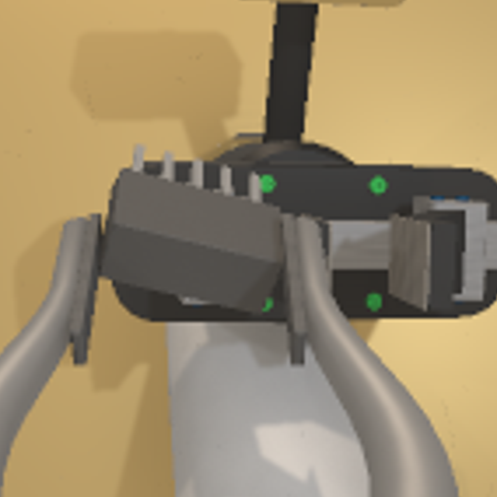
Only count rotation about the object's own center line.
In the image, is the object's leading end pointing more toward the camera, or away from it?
away
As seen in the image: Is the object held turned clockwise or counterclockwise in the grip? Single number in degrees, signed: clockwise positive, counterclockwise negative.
16.9
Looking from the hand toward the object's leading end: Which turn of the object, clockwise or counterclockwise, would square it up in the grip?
counterclockwise
